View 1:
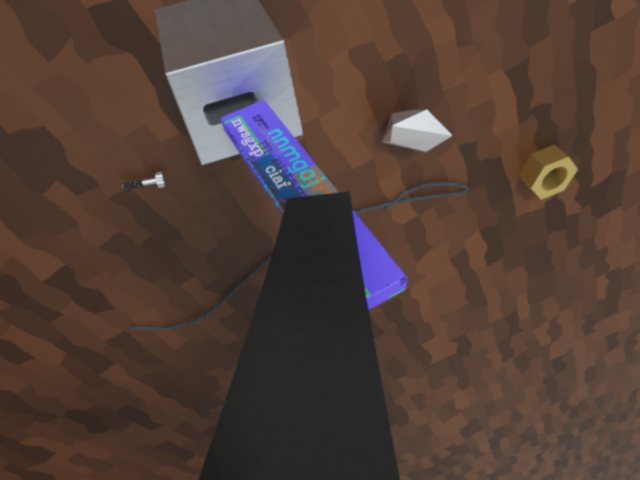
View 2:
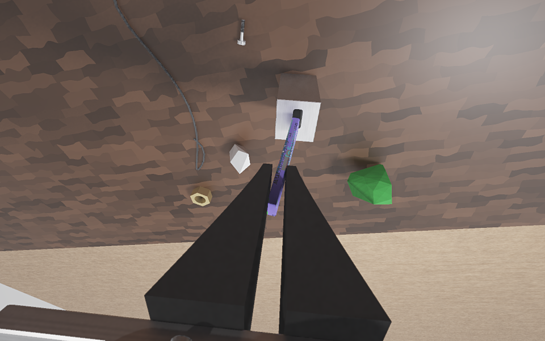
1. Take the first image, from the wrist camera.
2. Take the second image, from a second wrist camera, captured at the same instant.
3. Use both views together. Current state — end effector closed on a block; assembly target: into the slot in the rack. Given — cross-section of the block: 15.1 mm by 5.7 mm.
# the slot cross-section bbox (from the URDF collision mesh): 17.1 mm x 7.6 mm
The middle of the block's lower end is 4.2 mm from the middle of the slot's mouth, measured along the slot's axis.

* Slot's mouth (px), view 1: [231, 108]
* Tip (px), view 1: [244, 115]
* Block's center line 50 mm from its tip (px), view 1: [323, 222]
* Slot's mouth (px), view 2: [297, 119]
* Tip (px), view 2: [295, 125]
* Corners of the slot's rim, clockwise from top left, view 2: [293, 108], [303, 109], [300, 128], [291, 128]
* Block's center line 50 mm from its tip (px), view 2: [281, 175]
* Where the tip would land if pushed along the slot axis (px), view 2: [295, 122]
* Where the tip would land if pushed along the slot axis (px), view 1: [242, 109]

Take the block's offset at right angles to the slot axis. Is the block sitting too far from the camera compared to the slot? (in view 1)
Yes

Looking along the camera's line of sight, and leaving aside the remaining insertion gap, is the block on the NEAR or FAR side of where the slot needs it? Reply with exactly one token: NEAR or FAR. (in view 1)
FAR

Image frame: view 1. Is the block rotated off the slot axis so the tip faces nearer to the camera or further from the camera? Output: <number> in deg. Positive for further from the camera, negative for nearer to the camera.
-9.8

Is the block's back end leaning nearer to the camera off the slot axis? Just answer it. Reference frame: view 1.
No

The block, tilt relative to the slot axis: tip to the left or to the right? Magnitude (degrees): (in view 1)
Left, 10.7°

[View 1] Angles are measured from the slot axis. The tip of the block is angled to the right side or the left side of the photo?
It is angled to the left side.

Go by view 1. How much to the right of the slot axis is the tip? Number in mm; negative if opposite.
3.1

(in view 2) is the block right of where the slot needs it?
no

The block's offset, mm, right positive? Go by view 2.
-1.4 mm

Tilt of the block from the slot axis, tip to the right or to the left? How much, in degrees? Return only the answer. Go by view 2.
Right, 10.2°

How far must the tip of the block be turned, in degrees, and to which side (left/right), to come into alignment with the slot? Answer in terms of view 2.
10.2 degrees, left
